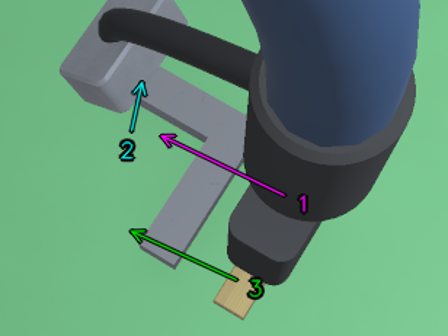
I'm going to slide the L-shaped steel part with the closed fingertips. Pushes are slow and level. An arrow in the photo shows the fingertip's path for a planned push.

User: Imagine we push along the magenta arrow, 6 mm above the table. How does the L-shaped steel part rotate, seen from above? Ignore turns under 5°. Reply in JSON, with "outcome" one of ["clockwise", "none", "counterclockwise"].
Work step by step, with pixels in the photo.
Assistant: The push goes from (284, 195) to (161, 136).
In the photo, it goes mostly left.
The center of mass is at (188, 149).
The push's line passes through the center of mass.
Pushing left, through the center of mass, slides it with almost no turn.
Answer: {"outcome": "none"}
